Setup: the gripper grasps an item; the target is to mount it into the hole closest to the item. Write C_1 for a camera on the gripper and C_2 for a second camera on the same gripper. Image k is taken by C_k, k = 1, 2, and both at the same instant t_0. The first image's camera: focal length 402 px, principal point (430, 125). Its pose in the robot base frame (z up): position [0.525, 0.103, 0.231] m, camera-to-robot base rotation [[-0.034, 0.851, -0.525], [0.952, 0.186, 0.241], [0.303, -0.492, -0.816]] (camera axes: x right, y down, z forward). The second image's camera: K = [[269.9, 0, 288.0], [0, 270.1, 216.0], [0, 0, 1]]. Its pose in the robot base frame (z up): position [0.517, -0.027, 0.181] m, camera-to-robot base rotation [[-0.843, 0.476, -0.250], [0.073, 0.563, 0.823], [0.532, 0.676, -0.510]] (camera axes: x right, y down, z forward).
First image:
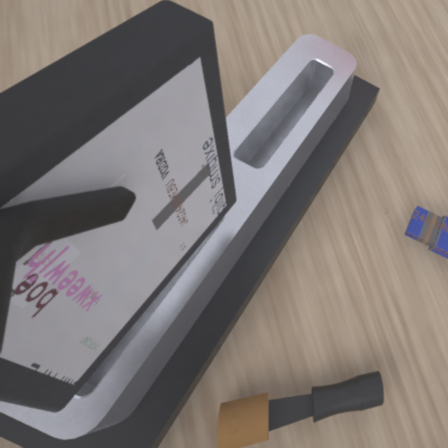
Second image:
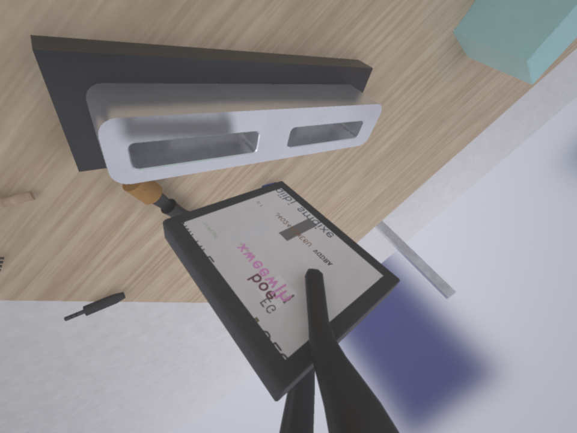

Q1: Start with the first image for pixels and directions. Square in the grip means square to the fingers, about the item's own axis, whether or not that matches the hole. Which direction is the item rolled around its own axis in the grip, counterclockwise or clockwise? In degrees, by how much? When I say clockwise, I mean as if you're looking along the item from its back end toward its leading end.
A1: 0°
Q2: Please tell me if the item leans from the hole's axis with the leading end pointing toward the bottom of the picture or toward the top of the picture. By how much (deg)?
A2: Down, 8°
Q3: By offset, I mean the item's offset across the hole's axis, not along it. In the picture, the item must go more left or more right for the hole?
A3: More left
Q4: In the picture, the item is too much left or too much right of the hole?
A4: Too much right
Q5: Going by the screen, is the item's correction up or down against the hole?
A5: The correction is up on the screen.
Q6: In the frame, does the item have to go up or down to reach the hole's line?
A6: It has to go up in the frame.
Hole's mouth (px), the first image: (147, 285)
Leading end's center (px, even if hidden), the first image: (147, 277)
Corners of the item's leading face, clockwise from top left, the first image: (208, 185), (236, 199), (59, 412), (18, 391)
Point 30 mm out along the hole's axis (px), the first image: (116, 266)
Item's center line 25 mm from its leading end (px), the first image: (121, 239)
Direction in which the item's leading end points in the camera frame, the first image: [-0.29, 0.61, 0.74]
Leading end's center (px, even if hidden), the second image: (230, 206)
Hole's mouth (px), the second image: (202, 149)
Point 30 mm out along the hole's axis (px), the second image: (228, 188)
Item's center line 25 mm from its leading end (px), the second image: (265, 242)
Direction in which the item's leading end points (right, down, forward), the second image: [-0.65, -0.59, 0.48]
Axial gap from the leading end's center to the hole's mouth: 31.6 mm
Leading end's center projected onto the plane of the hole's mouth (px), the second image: (203, 164)
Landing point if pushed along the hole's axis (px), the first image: (174, 295)
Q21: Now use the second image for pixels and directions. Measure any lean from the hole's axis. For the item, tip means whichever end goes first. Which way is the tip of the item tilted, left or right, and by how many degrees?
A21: Left, 8 degrees
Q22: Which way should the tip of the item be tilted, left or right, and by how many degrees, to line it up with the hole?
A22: Right, 8 degrees
